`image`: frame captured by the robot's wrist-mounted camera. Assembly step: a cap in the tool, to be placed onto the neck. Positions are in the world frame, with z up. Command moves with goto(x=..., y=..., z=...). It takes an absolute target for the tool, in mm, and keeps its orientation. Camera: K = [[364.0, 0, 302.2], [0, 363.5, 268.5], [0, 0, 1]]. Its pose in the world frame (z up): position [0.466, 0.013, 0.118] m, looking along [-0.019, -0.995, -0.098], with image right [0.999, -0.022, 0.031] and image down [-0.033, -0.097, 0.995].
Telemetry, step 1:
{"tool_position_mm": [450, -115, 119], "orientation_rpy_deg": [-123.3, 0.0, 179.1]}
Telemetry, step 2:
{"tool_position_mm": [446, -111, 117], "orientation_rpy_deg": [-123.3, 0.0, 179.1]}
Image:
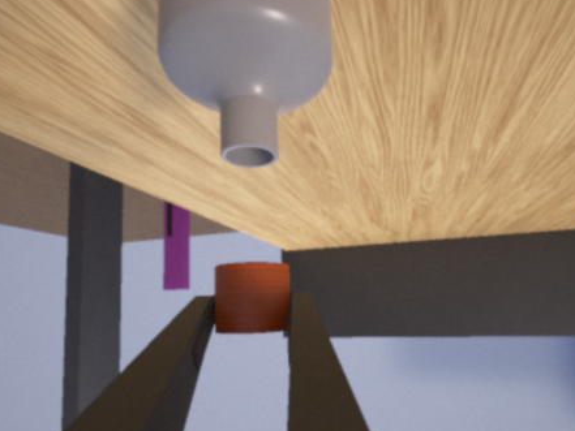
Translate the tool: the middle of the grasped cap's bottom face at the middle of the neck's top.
goto(x=446, y=-111, z=79)
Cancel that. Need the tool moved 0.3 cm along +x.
goto(x=449, y=-111, z=117)
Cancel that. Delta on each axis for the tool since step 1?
[-4, 4, -2]
